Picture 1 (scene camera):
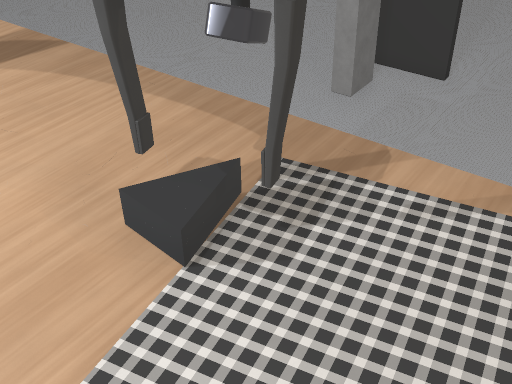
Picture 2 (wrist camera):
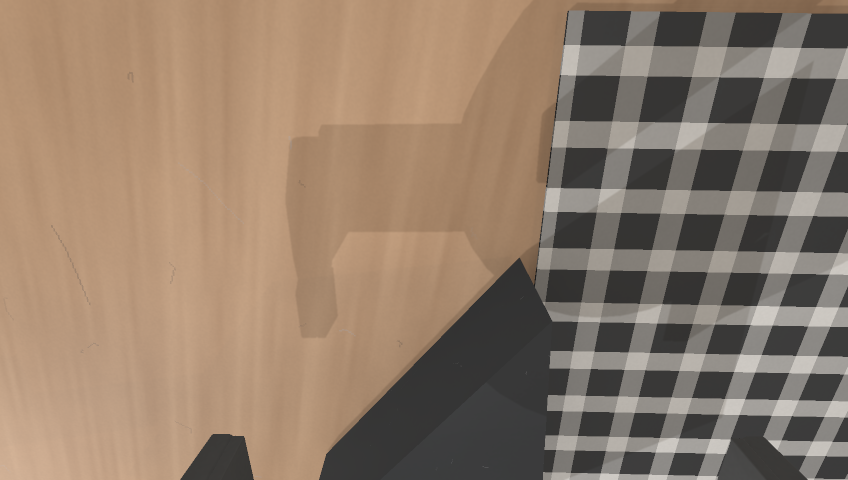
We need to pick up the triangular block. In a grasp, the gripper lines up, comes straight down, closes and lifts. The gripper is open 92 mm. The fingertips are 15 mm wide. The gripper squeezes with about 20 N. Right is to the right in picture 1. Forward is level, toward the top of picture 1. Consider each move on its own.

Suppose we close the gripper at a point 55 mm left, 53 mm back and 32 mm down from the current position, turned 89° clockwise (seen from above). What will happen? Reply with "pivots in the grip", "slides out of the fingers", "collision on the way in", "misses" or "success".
collision on the way in

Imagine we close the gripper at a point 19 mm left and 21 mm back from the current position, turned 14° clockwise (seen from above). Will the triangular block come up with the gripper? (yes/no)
no

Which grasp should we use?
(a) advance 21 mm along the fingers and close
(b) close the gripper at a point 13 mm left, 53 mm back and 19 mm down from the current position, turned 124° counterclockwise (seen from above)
(a)

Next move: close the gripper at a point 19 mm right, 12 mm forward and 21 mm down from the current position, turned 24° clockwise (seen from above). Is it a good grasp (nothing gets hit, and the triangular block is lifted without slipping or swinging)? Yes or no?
Yes

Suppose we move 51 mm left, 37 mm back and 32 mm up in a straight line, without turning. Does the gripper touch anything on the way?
No.

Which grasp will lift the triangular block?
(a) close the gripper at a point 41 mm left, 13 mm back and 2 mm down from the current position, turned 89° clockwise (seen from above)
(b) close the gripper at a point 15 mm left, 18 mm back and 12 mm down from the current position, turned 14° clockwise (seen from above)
(b)

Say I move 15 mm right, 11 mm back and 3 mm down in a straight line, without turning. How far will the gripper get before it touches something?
All the way

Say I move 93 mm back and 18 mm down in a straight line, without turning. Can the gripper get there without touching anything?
No

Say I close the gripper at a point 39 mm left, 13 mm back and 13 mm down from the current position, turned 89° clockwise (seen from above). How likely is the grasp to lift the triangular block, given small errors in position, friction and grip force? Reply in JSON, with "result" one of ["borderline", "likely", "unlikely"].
{"result": "borderline"}
